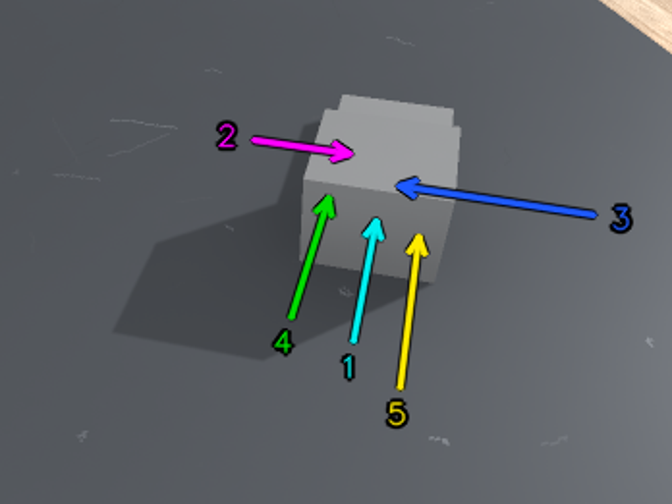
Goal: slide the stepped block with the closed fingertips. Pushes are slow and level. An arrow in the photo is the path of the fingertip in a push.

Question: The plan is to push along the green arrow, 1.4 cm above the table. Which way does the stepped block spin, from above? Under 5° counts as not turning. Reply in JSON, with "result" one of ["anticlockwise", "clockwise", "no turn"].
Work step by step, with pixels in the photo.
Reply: The push goes from [291, 317] to [328, 198].
In the photo, it goes mostly up.
The center of mass is at [382, 180].
The push's line passes left of the center of mass.
Pushing up, left of the center of mass, turns it clockwise.
Answer: {"result": "clockwise"}
